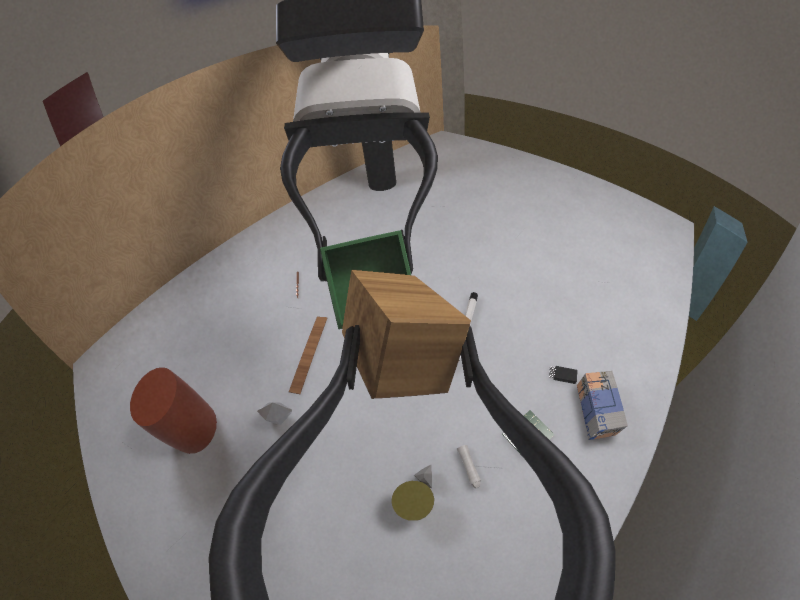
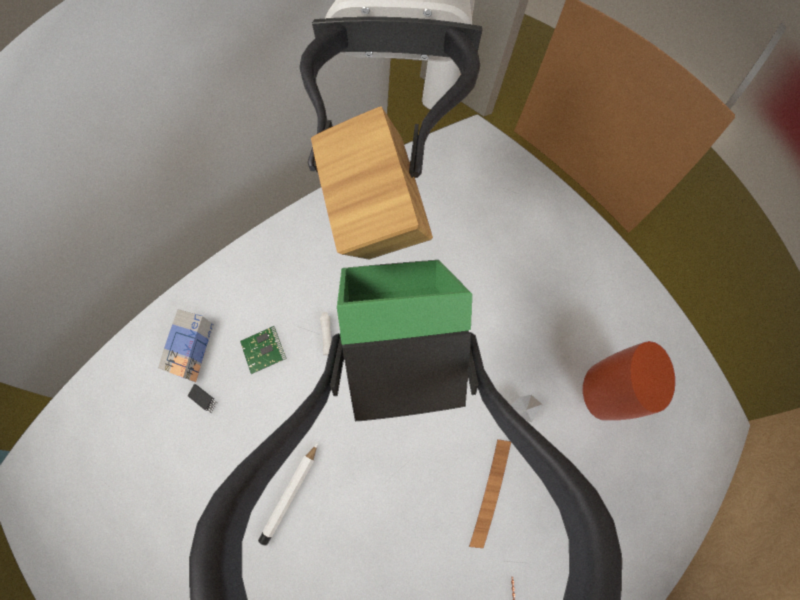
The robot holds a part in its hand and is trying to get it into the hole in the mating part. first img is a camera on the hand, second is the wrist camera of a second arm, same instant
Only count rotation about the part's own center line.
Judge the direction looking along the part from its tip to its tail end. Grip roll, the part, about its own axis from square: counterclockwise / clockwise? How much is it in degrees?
14° counterclockwise
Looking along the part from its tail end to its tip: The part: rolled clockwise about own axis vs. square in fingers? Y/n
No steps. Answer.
Yes
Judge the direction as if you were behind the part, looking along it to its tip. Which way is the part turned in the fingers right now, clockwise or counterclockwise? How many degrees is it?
14° clockwise
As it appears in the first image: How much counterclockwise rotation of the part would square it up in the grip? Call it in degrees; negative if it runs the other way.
+14
